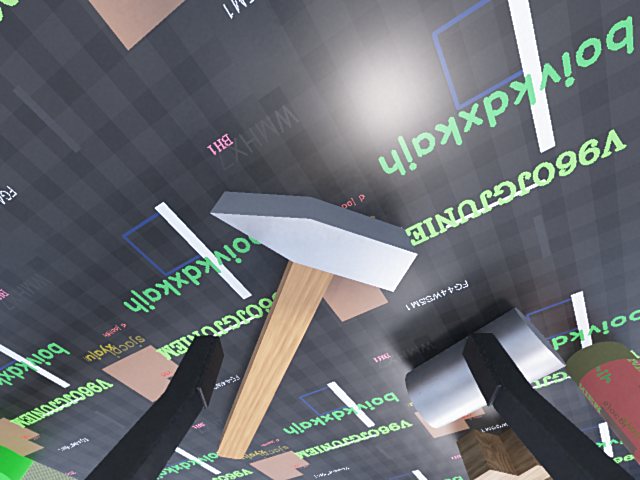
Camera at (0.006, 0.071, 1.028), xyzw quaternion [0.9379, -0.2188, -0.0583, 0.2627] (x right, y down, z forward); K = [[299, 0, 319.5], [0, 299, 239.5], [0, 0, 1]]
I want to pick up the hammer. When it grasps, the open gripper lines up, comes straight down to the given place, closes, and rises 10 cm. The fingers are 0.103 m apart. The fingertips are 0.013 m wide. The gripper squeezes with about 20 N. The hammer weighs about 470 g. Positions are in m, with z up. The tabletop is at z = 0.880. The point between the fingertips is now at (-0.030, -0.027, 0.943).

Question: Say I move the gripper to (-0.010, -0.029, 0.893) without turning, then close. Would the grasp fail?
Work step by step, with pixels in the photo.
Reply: Open fingertips: (279, 263) and (464, 262)
Their height above the table: 0.013 m
Way in: clear.
The fingers overlap it by 0.013 m from their tips.
Width at the pads: 0.060 m
Once gripped, the pads press on it about 15° from head-on.
Weight: about 470 g
Center of mass: (319, 261), 0.016 m horizontally from the middle of where it's gripped
The pads can hold that.
Answer: No.

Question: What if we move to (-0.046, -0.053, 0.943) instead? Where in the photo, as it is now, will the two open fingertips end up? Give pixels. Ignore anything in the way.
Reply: (228, 388) and (444, 386)

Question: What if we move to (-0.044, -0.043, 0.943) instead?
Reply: (218, 375) and (442, 374)
